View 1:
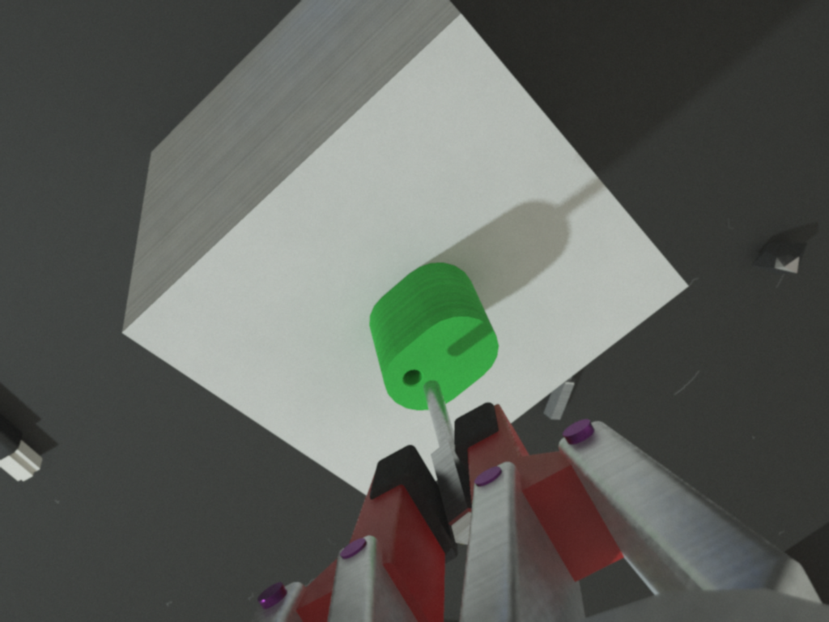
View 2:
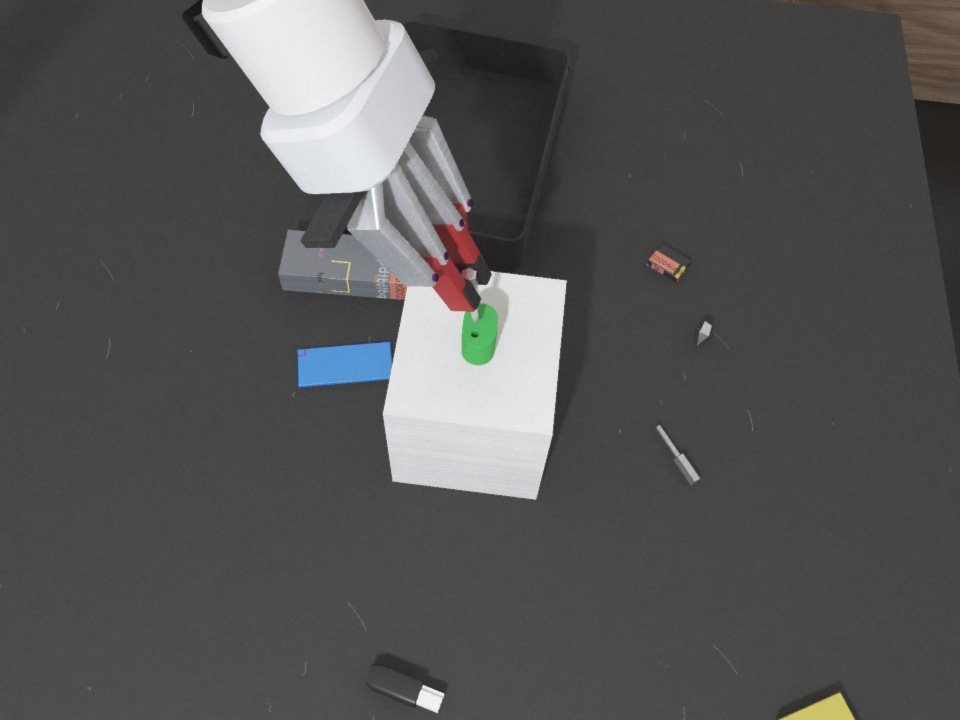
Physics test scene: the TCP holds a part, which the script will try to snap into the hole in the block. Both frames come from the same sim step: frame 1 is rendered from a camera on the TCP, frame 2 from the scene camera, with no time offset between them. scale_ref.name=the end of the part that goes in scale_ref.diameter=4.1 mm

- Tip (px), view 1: (431, 387)
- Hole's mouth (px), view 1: (413, 378)
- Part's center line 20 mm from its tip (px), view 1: (445, 435)
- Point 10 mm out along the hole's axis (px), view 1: (420, 403)
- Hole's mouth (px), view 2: (474, 333)
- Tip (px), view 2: (475, 322)
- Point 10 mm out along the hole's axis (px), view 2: (475, 325)
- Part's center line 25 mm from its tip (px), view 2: (472, 299)
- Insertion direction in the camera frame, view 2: [-0.04, 0.48, 0.87]
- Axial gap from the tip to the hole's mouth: 7.6 mm
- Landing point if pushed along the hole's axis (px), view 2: (475, 328)
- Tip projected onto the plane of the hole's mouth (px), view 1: (425, 368)

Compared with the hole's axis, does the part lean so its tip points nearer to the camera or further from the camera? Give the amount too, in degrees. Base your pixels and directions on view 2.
3° nearer

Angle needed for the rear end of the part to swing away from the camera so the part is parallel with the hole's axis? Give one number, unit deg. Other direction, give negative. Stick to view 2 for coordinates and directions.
-3

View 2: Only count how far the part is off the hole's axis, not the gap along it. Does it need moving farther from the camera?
No.

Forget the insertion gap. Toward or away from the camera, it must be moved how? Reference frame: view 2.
Toward the camera

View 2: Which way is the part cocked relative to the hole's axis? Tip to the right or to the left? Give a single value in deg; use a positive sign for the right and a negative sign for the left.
7

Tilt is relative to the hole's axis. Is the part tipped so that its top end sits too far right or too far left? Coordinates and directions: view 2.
left

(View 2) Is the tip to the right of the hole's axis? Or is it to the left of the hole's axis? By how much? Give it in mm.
0.4 mm right
